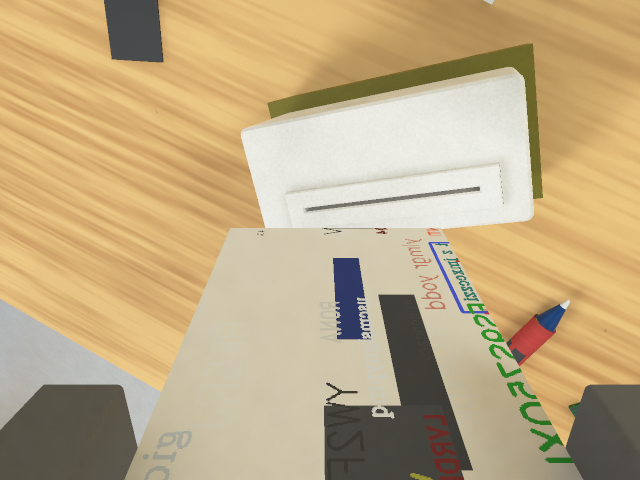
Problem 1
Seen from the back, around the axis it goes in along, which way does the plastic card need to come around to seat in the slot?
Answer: Counterclockwise
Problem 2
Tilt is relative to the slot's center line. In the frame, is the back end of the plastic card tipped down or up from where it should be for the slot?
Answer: down
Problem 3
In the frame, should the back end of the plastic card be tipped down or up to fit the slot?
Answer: up
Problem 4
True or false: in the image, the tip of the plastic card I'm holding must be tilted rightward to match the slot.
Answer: True
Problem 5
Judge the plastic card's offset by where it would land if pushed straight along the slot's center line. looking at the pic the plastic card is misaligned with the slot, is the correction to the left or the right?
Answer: to the right
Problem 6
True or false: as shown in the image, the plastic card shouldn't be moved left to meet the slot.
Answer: True
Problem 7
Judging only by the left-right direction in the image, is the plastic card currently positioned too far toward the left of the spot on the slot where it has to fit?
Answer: Yes
